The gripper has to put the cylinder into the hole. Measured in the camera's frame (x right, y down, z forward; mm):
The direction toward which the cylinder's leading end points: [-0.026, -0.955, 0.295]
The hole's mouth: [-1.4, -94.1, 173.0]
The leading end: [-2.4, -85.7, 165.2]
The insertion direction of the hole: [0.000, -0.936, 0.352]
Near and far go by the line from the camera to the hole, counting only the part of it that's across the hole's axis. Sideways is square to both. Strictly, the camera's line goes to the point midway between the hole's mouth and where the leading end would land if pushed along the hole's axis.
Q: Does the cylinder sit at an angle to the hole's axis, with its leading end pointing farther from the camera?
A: No

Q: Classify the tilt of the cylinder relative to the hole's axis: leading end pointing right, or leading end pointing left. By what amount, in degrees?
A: Left, 2°

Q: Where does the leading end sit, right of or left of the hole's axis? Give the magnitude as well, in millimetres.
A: Left, 1 mm

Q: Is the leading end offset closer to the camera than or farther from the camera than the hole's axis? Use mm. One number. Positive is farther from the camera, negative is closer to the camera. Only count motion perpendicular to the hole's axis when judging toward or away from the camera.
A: -4
